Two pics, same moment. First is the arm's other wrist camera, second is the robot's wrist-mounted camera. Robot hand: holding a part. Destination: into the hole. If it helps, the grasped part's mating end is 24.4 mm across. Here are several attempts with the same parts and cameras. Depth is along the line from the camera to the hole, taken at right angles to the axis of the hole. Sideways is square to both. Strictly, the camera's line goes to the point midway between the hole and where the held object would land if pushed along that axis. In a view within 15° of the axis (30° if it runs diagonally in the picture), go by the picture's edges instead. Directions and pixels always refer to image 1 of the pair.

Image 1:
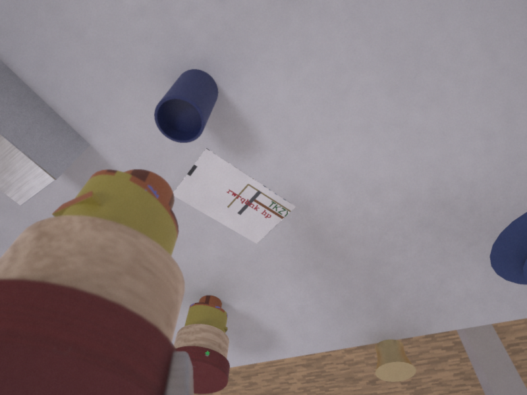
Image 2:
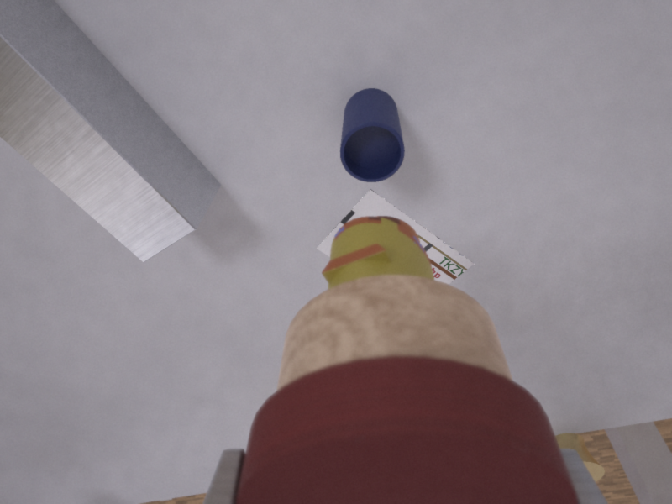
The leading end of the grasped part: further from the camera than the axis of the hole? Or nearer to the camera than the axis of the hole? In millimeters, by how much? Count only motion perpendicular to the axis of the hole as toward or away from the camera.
Further, 0.9 mm
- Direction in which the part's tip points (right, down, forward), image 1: [0.03, -0.62, 0.79]
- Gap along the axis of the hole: 65.4 mm

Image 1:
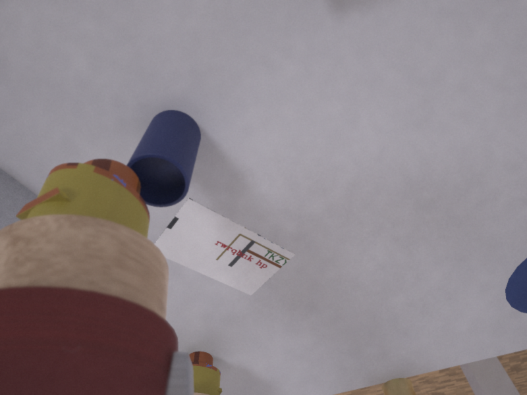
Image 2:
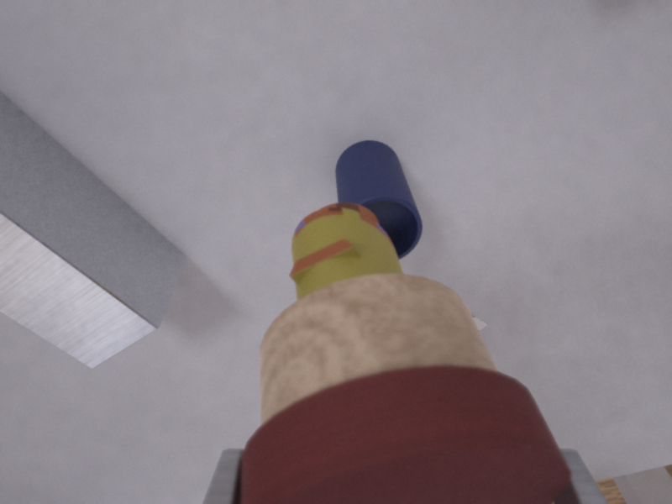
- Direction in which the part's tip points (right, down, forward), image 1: [-0.14, -0.68, 0.72]
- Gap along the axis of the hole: 12.0 mm
